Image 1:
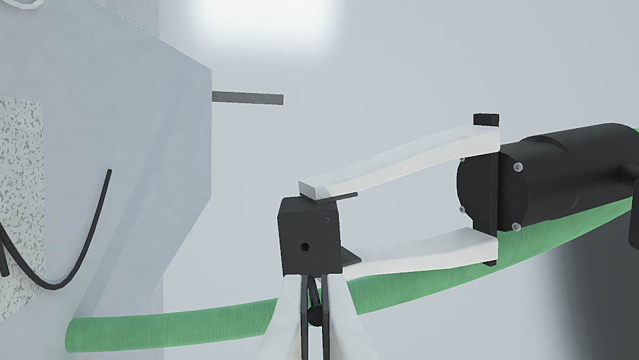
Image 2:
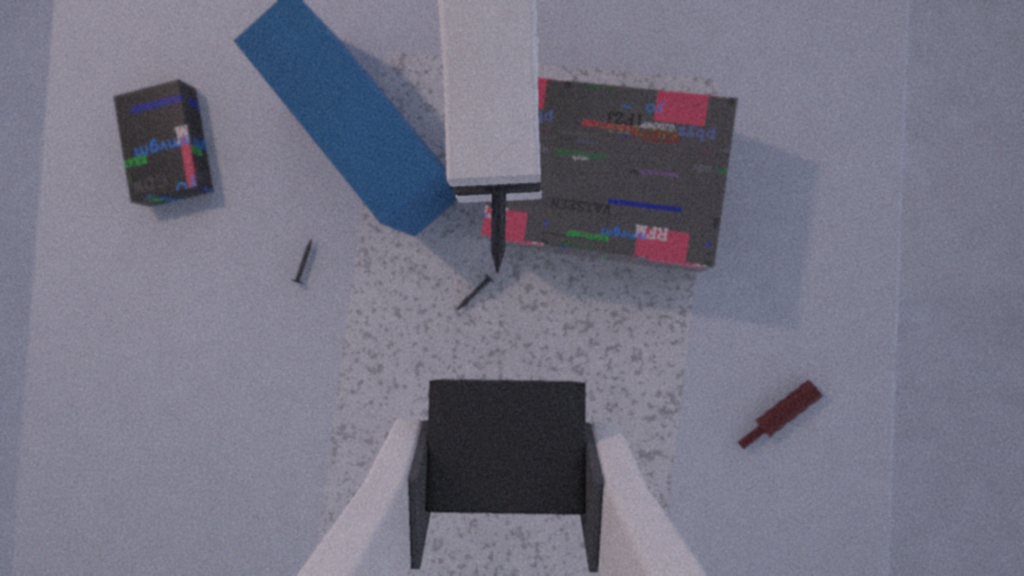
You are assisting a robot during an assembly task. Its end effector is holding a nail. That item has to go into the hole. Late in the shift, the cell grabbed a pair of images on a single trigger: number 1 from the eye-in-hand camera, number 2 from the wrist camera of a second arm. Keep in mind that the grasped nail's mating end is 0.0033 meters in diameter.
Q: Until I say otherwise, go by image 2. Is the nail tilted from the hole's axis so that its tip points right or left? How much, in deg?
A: 0°
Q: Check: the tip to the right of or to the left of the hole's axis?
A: Left
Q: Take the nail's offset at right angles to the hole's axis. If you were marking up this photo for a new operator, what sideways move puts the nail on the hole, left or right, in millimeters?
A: Right, 1.9 mm
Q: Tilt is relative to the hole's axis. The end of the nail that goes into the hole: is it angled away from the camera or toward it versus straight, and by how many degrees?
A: Away from the camera, 6°
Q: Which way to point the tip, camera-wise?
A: Toward the camera.
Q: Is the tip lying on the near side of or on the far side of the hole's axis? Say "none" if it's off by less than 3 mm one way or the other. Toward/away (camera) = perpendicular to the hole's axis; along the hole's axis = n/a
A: none
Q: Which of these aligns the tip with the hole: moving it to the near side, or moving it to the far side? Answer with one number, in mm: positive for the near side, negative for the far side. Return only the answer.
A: -2.2
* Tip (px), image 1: [309, 275]
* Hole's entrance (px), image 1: [304, 247]
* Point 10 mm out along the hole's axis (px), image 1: [304, 256]
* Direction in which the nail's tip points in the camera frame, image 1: [-0.11, -0.20, 0.97]
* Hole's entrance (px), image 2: [504, 380]
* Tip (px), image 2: [497, 273]
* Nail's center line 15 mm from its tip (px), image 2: [498, 206]
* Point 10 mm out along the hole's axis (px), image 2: [504, 335]
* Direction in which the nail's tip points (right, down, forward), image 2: [-0.02, 1.00, -0.04]
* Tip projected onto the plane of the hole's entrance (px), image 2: [495, 380]
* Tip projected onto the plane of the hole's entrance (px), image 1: [310, 250]
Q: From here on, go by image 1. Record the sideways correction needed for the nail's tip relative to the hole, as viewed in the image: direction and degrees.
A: Right, 6°
